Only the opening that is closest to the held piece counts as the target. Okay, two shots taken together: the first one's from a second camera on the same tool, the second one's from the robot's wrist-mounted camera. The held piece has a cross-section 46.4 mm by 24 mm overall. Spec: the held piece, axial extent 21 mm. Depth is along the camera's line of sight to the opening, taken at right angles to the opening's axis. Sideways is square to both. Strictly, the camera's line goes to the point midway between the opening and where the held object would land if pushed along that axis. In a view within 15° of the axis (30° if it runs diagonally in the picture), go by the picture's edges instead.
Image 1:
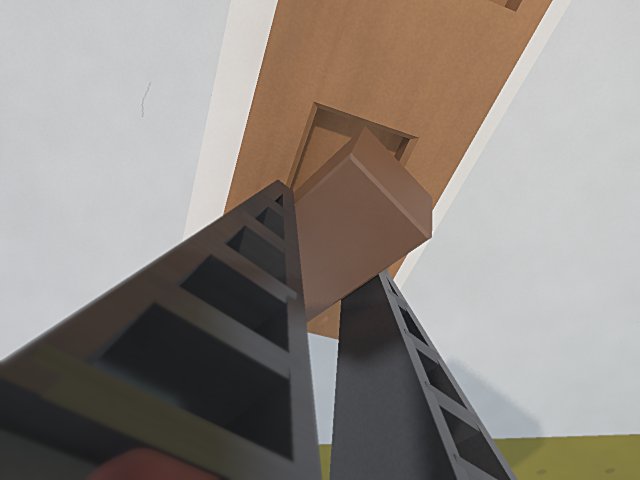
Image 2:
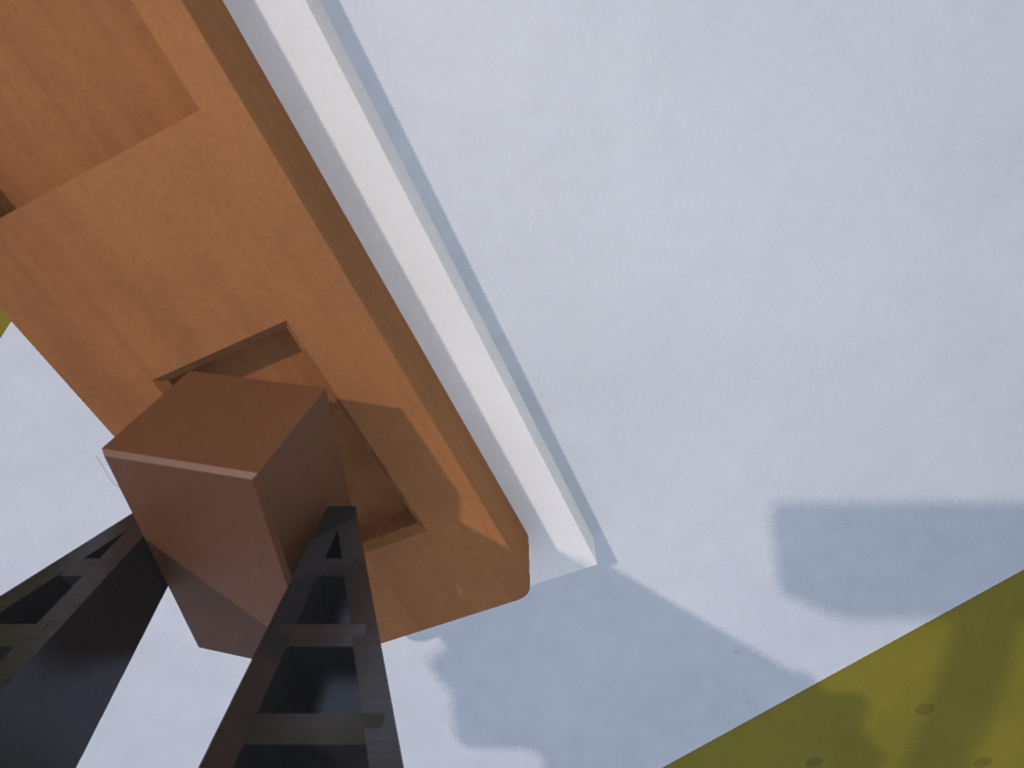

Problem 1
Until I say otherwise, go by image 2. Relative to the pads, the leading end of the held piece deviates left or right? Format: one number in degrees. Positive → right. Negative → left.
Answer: 13
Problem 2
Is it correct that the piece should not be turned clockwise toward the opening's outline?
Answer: Yes
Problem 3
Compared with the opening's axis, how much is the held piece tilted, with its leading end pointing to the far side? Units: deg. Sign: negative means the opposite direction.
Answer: -11
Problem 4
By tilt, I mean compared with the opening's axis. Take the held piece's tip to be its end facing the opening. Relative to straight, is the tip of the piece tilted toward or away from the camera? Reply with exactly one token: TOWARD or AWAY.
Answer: TOWARD
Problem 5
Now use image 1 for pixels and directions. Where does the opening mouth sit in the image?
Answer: (332, 204)
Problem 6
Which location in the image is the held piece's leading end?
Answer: (333, 216)
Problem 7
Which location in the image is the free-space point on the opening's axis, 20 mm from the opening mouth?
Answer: (335, 245)
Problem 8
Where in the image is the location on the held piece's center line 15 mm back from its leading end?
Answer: (320, 245)
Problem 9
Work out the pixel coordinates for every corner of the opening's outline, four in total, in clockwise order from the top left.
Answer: (317, 109), (411, 141), (344, 277), (266, 256)
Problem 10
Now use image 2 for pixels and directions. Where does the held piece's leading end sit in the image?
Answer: (289, 482)
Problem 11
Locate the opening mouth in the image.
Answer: (298, 460)
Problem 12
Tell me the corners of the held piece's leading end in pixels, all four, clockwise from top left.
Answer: (197, 372), (324, 388), (365, 574), (261, 555)
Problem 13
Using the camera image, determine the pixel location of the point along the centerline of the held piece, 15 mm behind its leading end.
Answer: (243, 545)
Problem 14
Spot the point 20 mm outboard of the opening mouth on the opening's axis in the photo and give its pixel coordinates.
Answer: (263, 533)
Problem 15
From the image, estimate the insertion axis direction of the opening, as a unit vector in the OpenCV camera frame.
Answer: [0.00, -0.48, 0.88]
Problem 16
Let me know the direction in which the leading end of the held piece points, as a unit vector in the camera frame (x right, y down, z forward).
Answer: [0.22, -0.56, 0.80]
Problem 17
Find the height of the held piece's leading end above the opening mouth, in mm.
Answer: 6.5
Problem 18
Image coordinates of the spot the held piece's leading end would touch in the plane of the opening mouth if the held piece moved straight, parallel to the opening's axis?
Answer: (299, 461)
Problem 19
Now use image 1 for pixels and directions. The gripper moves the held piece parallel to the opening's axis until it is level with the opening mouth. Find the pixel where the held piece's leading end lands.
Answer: (332, 204)
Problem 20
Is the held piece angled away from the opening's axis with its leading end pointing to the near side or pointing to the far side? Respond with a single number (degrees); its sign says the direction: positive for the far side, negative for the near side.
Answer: 5
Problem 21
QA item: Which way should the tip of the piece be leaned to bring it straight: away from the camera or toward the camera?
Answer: The tip should be leaned 5° toward the camera.
